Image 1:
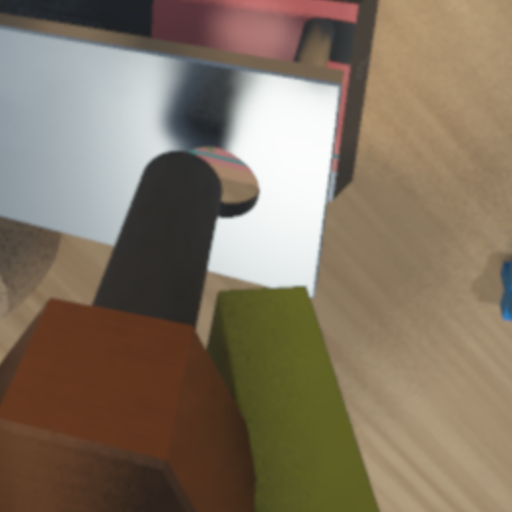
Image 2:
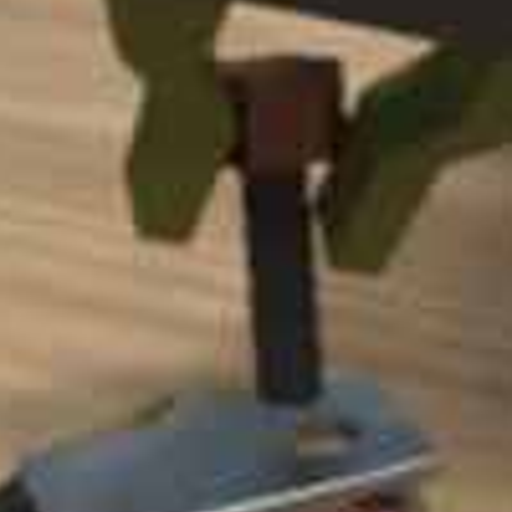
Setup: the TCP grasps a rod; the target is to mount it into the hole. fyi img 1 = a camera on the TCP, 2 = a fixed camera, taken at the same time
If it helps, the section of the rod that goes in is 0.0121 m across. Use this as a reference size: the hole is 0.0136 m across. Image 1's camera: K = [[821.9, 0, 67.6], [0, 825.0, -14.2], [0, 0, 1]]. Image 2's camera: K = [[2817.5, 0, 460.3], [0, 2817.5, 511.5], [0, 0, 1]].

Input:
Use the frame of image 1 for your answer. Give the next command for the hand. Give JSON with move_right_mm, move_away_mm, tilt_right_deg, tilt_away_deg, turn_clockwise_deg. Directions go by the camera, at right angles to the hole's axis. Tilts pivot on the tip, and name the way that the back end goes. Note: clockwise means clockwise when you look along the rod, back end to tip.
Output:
{"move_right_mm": 4.7, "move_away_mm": 3.0, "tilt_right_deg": -4, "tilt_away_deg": 11, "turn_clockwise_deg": 0}
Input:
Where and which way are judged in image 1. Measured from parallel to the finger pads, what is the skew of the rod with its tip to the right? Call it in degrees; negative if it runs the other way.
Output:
17
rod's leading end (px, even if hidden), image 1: (182, 182)
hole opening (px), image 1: (216, 183)
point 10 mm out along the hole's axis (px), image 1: (200, 227)
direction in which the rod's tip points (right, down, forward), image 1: [0.27, -0.29, 0.92]
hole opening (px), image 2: (322, 436)
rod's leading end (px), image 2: (291, 401)
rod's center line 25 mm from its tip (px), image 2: (280, 263)
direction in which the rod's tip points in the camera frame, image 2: [0.06, 0.95, 0.30]
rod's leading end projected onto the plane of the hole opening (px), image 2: (296, 432)
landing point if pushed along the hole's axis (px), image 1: (192, 157)
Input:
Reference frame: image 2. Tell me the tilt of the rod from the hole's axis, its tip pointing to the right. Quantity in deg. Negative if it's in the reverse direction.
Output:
-4
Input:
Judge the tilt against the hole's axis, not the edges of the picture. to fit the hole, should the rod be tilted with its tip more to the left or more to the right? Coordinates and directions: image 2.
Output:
right
